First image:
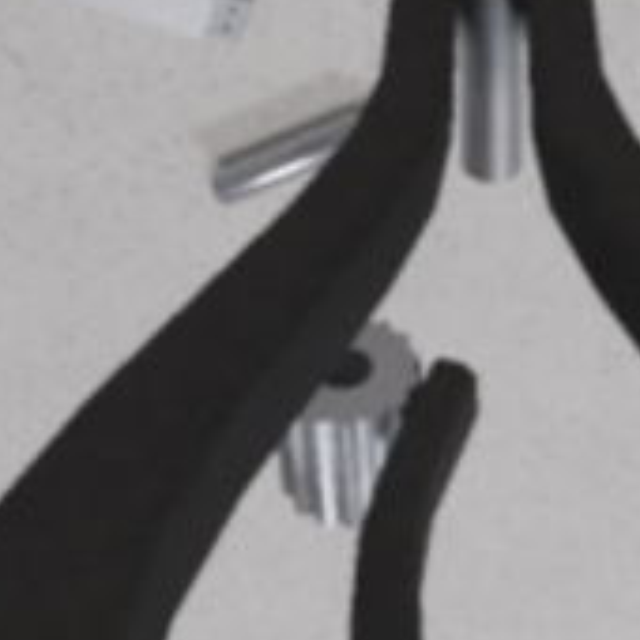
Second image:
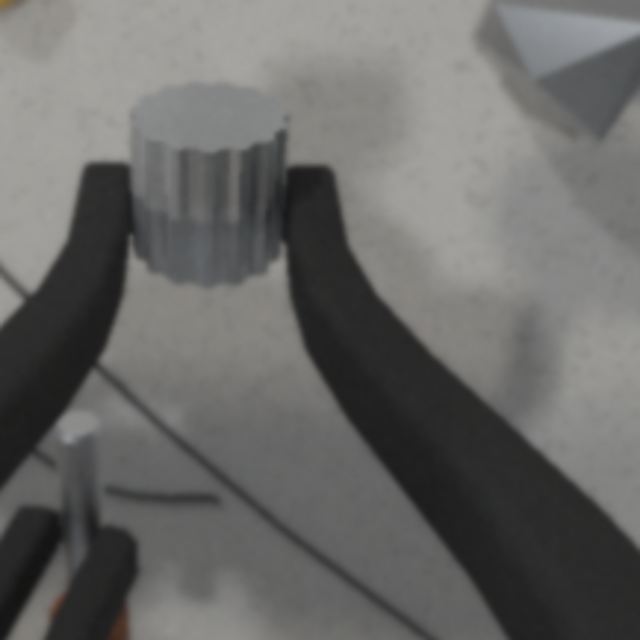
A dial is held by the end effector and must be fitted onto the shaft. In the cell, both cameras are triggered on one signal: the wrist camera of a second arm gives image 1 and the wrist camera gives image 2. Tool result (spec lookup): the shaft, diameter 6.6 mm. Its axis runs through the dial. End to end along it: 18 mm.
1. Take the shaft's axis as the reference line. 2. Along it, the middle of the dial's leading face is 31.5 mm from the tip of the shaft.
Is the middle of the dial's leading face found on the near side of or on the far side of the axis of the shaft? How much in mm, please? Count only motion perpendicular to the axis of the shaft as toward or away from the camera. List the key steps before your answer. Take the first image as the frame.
The first image: leading end at [344, 368], shaft at [491, 169]
The second image: leading end at [207, 244], shaft at [77, 423]
Let g be the gap along the axis, d the offset away from the first image's camera, and s the offset to the right in the first image
s ≈ -17.1 mm
In the first image it looks 23.4 mm out along the axis: 0.79 g - 0.61 d - 0.05 s = 23.4
In the second image it looks 19.6 mm out along the axis: 0.74 g + 0.58 d + 0.34 s = 19.6
Solving: g = 31.4 mm, d = 3.7 mm
=> 3.7 mm to the far side

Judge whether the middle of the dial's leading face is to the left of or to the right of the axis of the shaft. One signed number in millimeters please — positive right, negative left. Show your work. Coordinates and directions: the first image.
Leading end at [344, 368], shaft at [491, 169]
Gap along the axis ≈ 31.5 mm
Pushed straight on, it lands at [327, 154]
Its miss has a component of 163.2 px left
Scale that way ≈ 9.53 px/mm
Offset = 163.2 / 9.53 = 17.1 mm
=> -17.1
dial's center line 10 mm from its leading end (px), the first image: [349, 427]
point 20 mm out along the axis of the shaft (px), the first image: [491, 310]
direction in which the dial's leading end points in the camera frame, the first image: [0.00, -0.84, -0.54]
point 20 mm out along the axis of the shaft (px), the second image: [70, 305]
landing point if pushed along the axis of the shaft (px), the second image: [204, 440]

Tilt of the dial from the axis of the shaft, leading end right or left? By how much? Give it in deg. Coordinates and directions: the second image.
0°
